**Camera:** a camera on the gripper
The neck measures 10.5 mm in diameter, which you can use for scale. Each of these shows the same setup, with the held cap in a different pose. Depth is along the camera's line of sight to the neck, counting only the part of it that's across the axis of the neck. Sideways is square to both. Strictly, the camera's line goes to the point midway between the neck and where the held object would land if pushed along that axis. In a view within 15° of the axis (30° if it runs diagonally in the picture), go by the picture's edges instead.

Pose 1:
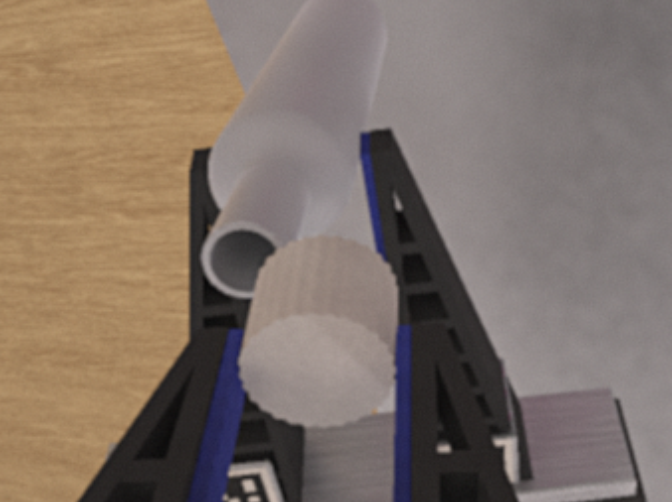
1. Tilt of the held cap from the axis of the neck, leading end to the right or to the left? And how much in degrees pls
5° left
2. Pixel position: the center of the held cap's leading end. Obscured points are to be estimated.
x=327, y=291

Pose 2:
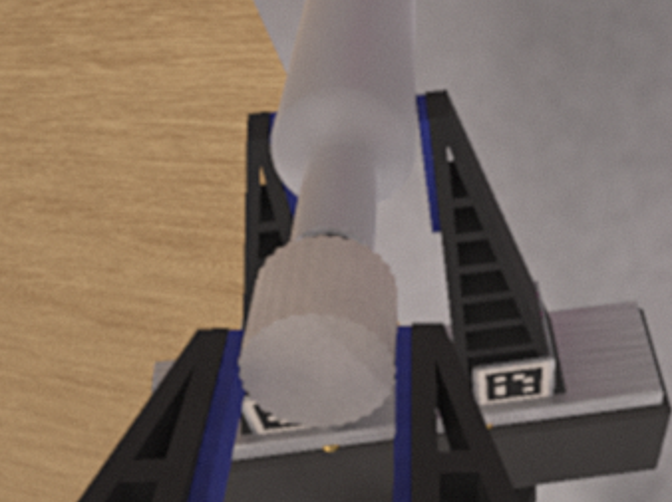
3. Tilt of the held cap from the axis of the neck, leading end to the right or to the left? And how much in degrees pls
0°
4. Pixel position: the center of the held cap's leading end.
x=327, y=291

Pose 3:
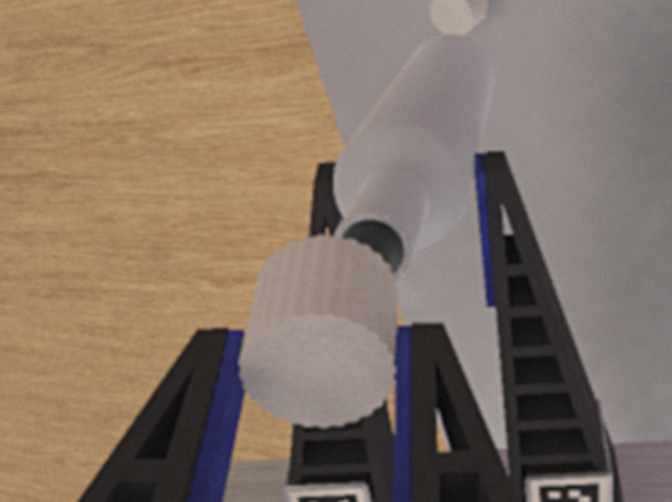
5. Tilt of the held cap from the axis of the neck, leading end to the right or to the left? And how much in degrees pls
13° left
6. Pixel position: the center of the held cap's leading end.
x=327, y=291

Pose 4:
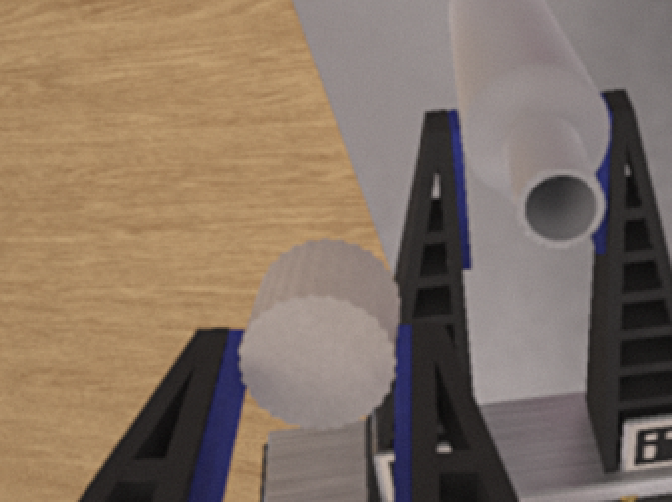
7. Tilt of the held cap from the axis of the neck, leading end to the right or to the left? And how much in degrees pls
0°
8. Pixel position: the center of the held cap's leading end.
x=329, y=301

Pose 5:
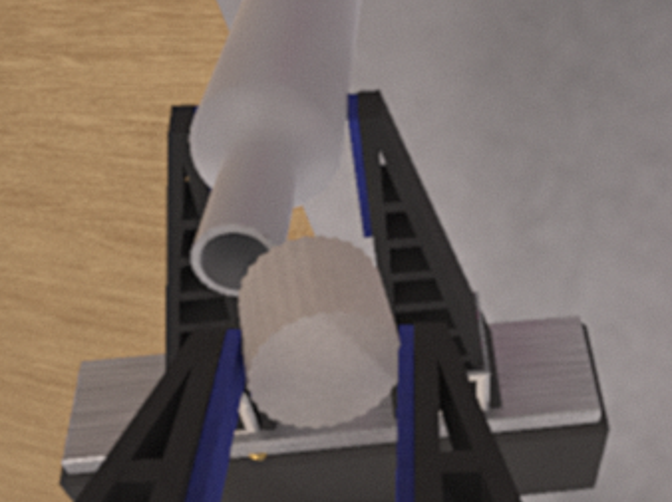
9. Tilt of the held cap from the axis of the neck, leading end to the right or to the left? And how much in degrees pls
12° left
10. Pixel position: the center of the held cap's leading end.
x=310, y=292

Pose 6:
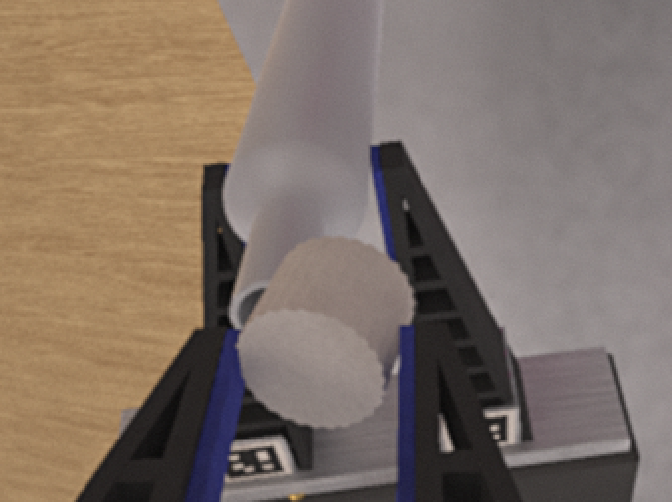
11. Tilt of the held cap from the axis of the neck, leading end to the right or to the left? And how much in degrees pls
13° right
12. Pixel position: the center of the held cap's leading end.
x=345, y=293

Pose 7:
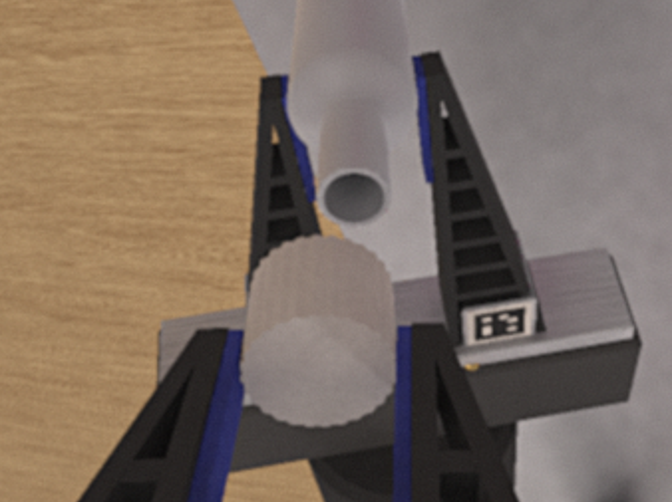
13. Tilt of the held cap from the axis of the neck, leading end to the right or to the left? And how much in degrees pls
0°
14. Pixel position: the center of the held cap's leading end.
x=322, y=290

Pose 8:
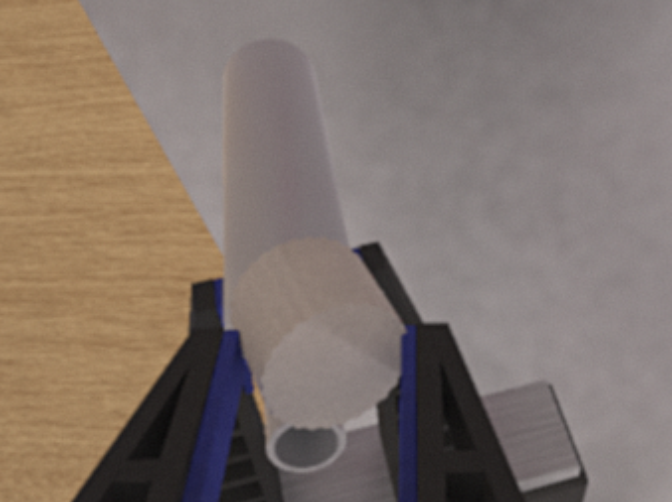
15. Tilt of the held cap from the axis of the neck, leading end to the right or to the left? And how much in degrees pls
13° left
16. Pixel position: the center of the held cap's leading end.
x=299, y=297
